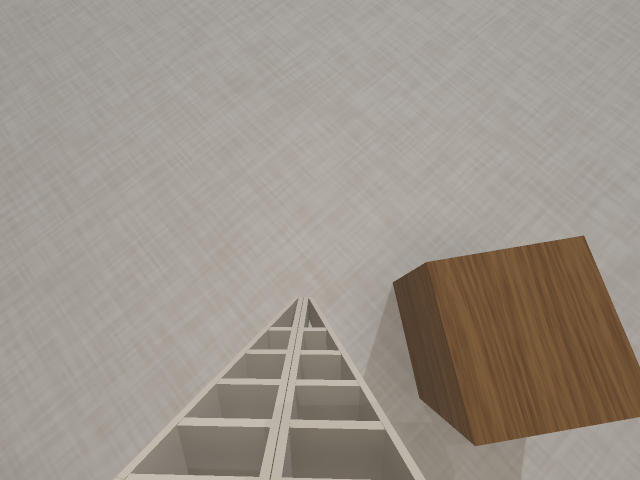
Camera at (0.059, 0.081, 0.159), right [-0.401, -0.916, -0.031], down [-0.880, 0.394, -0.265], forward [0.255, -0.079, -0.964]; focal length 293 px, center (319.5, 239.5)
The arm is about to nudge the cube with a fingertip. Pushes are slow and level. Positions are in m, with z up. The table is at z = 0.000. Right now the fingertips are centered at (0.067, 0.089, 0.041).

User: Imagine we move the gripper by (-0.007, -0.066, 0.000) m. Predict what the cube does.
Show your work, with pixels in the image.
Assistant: The push goes from (304, 308) to (460, 257).
In the image, it goes mostly right.
The center of mass is at (488, 329). Projected to the push's height, it's at (505, 330).
The push's line passes above the center of mass.
Pushing right, above the center of mass, turns it clockwise.
Answer: It slides, and turns clockwise by about 20° (seen from above).

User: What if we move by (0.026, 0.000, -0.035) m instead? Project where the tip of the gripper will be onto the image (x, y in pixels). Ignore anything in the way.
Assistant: (290, 265)

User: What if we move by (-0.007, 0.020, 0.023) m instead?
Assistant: (247, 353)

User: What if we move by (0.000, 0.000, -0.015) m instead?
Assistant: (306, 309)

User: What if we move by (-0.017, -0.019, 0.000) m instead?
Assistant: (366, 328)

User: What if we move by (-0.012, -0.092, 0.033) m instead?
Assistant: (592, 212)
